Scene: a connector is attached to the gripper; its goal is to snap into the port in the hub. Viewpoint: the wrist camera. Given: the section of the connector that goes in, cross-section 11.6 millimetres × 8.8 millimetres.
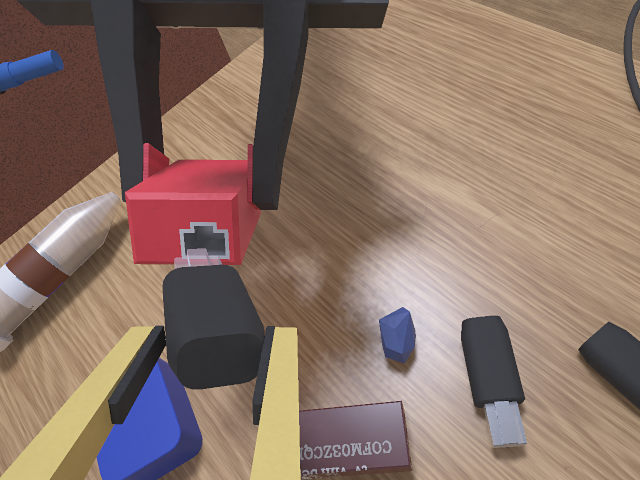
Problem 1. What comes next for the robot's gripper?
Swing the connector's rear end 18 deg left, pivoting on its tip. Roll it 3 deg counterclockwise, as seen from its rear end. Shift the connector 1 mm left and 2 mm up in the image. Then slide it straight in.
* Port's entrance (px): (204, 244)
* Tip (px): (196, 267)
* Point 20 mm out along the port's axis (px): (188, 269)
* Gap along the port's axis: 15 mm
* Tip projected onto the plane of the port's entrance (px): (208, 249)
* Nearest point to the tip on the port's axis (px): (193, 262)
